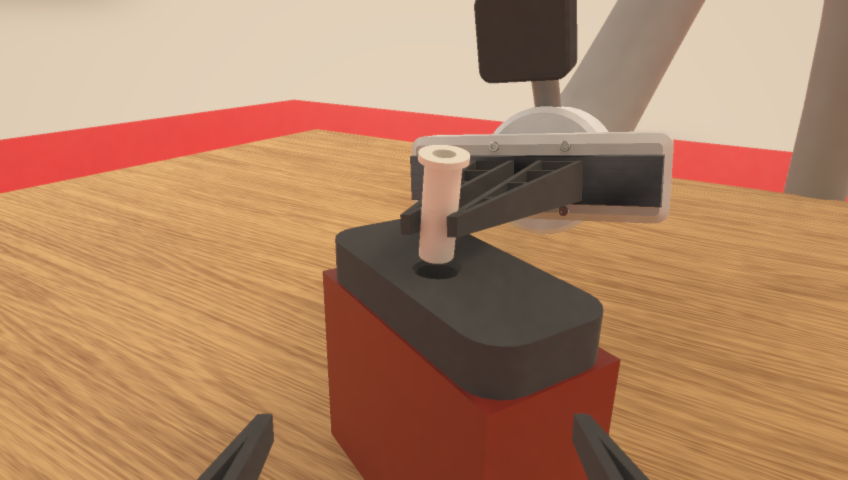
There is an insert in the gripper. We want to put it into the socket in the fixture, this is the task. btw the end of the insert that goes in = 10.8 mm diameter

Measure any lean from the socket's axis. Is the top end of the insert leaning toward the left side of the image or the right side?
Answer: Right side
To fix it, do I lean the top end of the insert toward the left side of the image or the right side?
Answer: Left side
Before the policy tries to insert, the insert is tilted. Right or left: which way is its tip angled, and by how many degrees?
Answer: Left, 3 degrees
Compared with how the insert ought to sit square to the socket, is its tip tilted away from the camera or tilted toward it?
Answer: Away from the camera
